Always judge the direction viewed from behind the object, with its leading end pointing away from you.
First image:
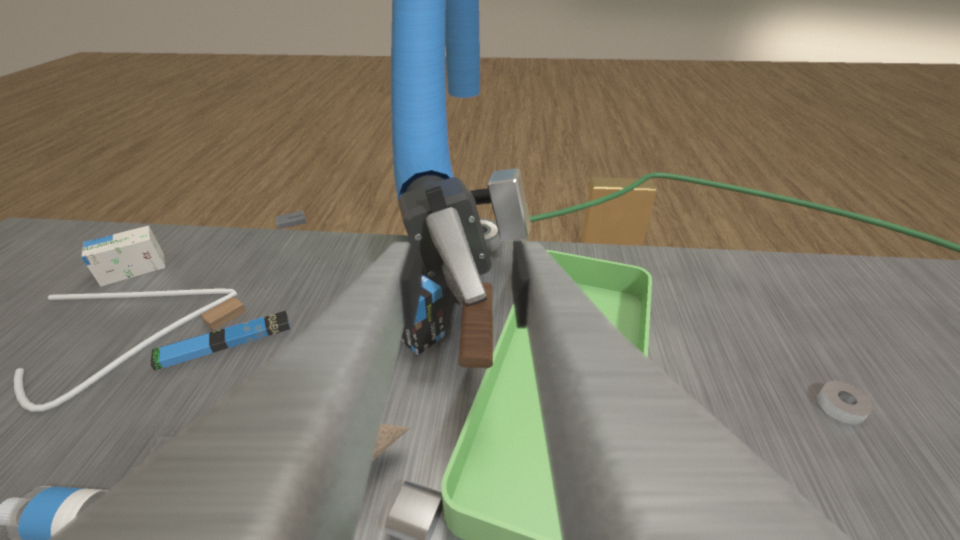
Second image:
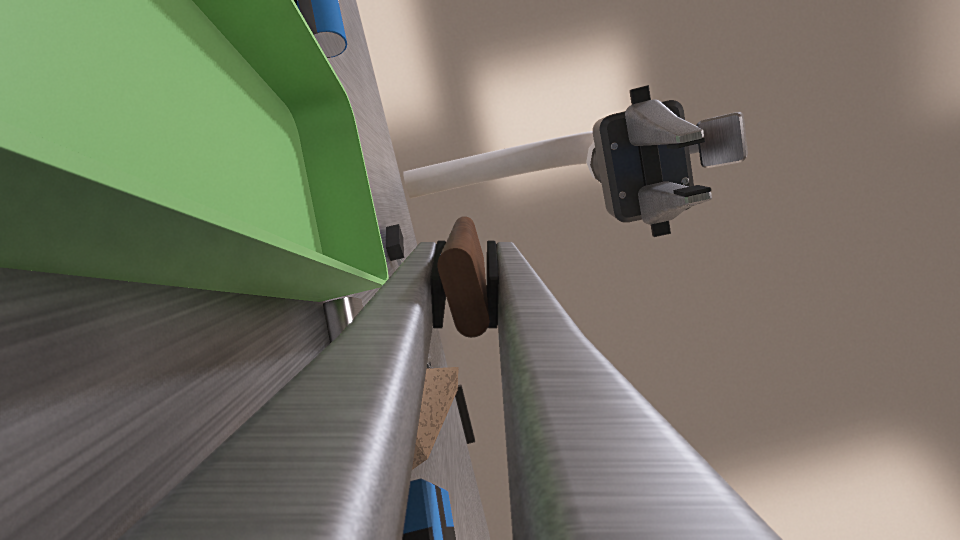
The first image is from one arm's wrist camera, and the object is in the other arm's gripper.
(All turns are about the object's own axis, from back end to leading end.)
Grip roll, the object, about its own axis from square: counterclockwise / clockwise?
Counterclockwise
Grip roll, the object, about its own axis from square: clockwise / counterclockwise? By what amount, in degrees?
Counterclockwise, 15.8°
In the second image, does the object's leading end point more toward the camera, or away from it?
Away
